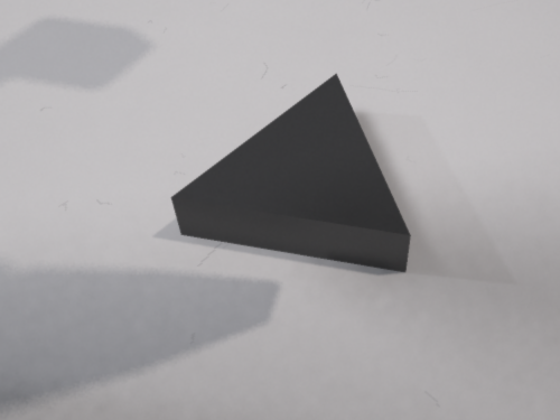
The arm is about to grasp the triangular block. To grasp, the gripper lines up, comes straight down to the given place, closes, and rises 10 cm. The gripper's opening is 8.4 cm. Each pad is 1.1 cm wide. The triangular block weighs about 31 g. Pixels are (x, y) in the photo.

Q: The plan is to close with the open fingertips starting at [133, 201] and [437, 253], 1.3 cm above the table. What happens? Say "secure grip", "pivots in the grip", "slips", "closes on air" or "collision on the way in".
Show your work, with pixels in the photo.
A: Way in: clear.
The fingers overlap it by 0.3 cm from their tips.
Width at the pads: 6.5 cm
Once gripped, the pads press on it head-on.
Weight: about 31 g
Center of mass: [307, 180], 2.0 cm horizontally from the middle of where it's gripped
The pads can hold that.
Answer: secure grip
